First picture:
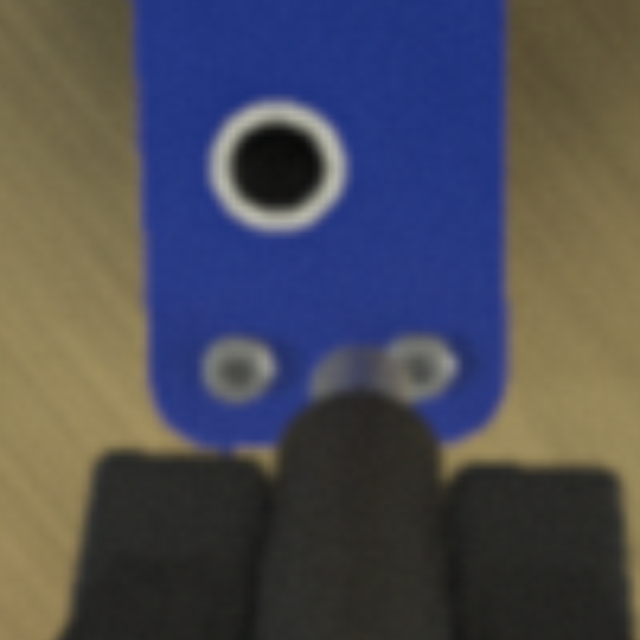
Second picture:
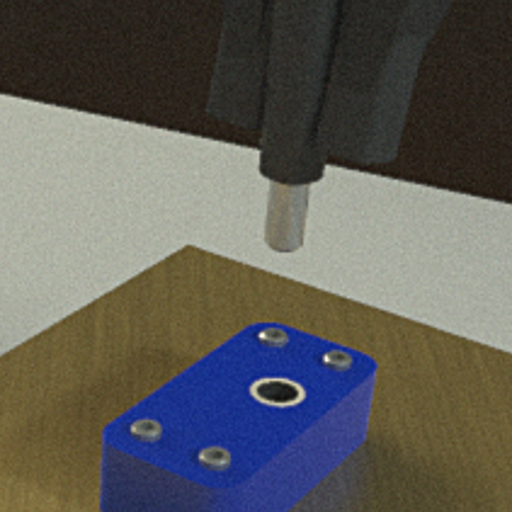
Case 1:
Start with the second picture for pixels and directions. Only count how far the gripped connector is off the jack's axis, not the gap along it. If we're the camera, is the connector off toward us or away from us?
away from us

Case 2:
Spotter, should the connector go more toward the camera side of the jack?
Yes

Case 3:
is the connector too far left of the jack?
yes

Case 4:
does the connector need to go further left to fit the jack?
no
